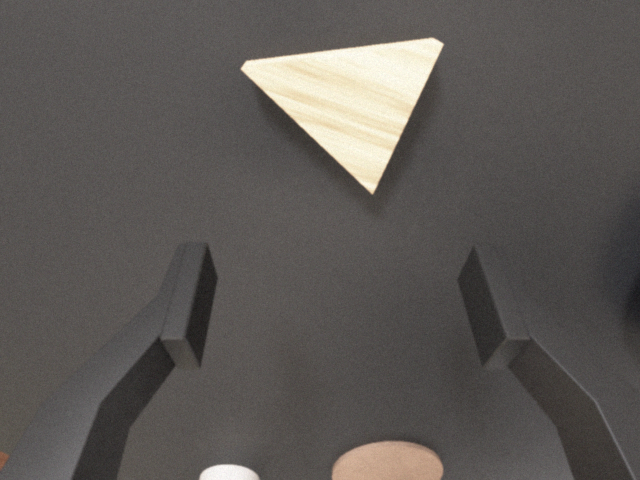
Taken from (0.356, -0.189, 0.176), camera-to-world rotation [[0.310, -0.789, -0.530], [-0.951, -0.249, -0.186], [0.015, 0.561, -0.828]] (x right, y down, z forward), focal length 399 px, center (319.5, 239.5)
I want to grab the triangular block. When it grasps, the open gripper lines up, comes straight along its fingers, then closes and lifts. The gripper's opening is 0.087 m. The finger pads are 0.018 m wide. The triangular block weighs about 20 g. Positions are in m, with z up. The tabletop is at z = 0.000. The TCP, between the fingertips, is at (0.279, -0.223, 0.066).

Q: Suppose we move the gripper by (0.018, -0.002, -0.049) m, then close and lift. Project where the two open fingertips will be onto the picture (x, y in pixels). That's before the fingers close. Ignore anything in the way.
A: (250, 160) and (454, 162)

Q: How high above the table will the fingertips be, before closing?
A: 0.017 m

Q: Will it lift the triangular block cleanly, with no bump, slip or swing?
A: No
